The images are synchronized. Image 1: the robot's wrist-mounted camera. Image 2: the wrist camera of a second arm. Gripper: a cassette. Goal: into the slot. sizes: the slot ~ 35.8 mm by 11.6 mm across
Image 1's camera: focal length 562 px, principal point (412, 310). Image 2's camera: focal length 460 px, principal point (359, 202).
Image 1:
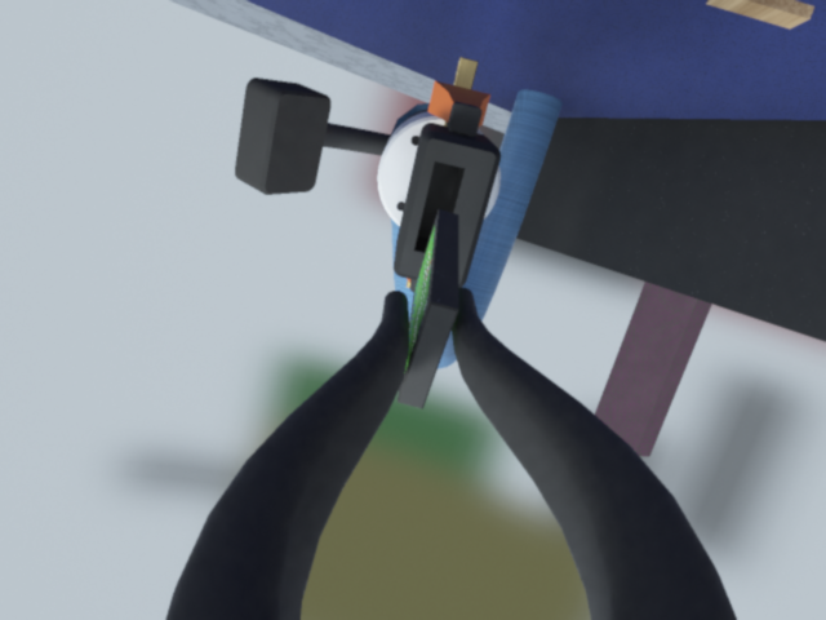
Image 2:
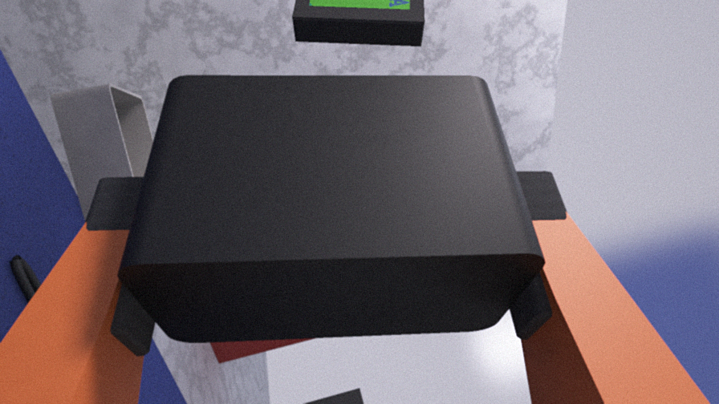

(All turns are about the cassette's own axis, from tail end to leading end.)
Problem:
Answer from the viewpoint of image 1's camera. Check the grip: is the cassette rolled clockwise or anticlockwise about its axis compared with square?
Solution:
clockwise

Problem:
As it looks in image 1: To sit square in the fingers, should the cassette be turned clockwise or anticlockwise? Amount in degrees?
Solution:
anticlockwise, 18 degrees

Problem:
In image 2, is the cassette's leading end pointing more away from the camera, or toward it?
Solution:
toward
